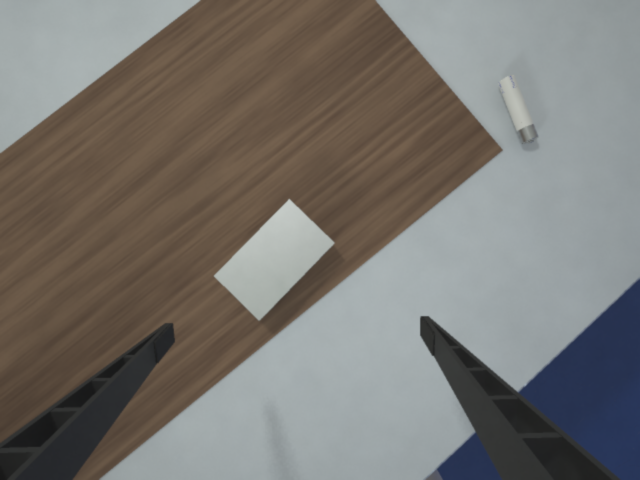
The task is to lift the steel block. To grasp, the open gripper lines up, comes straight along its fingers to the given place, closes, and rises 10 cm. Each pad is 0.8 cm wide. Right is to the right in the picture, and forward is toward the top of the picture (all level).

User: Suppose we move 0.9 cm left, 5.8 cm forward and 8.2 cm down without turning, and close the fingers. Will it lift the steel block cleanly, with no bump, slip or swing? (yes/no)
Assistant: no

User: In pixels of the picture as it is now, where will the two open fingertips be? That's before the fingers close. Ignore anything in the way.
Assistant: (211, 216) and (371, 211)

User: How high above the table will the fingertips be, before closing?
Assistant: 1.2 cm

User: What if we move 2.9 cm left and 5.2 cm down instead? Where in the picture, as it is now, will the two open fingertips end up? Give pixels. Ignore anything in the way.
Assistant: (155, 316) and (341, 311)

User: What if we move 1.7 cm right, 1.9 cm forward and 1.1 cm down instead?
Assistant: (223, 285) and (451, 278)
